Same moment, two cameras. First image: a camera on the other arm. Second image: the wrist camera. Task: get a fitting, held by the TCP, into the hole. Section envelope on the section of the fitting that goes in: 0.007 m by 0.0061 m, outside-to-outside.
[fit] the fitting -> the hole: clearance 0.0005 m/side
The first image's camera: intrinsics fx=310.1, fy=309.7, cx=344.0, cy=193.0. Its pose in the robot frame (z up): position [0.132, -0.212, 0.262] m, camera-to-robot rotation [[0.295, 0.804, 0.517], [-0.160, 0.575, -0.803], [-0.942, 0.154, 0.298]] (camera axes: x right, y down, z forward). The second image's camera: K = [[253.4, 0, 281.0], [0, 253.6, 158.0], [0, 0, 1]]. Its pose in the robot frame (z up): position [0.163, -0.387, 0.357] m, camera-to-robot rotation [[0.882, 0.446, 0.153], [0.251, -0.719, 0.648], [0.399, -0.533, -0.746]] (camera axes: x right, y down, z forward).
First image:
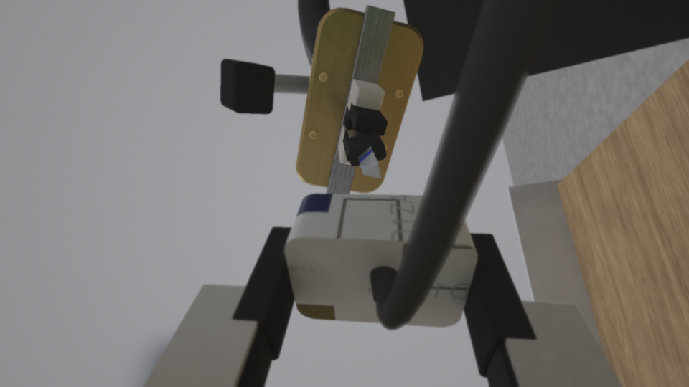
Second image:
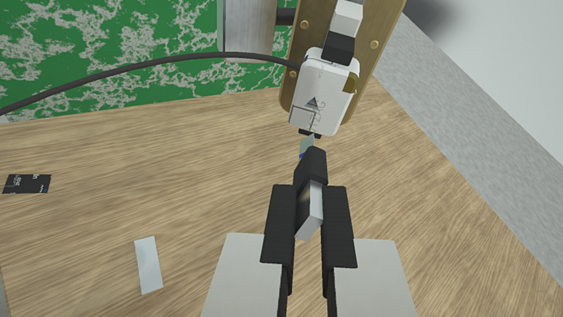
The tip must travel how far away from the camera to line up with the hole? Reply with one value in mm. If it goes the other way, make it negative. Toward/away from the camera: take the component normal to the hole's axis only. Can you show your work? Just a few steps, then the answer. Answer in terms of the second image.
The second image: tip at [309, 139], hole at [312, 104]
The first image: tip at [374, 172], hole at [383, 223]
Let g be the gap along the axis, d the offset away from the second image's camera, and s the offset to the right in the second image
s ≈ 2.9 mm
In the second image it looks 14.5 mm out along the axis: 0.54 g + 0.84 d - 0.02 s = 14.5
In the first image it looks 18.5 mm out along the axis: 0.64 g - 0.07 d - 0.76 s = 18.5
Solving: g = 32.0 mm, d = -3.2 mm
Final answer: 3.2

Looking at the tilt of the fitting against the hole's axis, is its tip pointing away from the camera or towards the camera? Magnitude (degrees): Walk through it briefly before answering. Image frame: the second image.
Tip at [309, 139]
30 mm back along its center line: [309, 186]
If it were straight, that would be at [296, 194]
The difference has a component of 9.6 px towards the camera
At about 1.83 px/mm, that's 9.6 / 1.83 = 5.2 mm
Its back end leans asin(5.2 / 30) = 10° that way, so its tip points away from the camera
Final answer: 10° away

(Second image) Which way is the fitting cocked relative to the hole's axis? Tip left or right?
left

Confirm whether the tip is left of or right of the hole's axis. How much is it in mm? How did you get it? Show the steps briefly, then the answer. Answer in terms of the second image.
Tip at [309, 139], hole at [312, 104]
Gap along the axis ≈ 31.9 mm
Pushed straight in, it lands at [318, 100]
Its miss has a component of 5.5 px right
Scale that way ≈ 1.92 px/mm
Offset = 5.5 / 1.92 = 2.9 mm
Final answer: 2.9 mm right

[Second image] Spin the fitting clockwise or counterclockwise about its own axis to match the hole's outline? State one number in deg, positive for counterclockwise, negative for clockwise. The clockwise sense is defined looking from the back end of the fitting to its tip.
11

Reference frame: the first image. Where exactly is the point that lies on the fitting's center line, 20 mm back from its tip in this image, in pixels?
[366, 152]

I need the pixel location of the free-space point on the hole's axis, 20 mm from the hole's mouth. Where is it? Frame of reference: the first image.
[383, 183]

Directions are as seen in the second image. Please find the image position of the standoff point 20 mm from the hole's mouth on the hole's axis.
[306, 127]

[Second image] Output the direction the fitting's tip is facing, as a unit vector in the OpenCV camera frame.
[0.10, -0.58, 0.81]

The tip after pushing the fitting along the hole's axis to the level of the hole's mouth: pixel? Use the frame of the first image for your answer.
[371, 230]

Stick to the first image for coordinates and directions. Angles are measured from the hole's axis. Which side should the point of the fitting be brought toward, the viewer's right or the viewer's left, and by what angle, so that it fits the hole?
The viewer's left, 10°

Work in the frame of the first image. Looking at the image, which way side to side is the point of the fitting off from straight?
Right
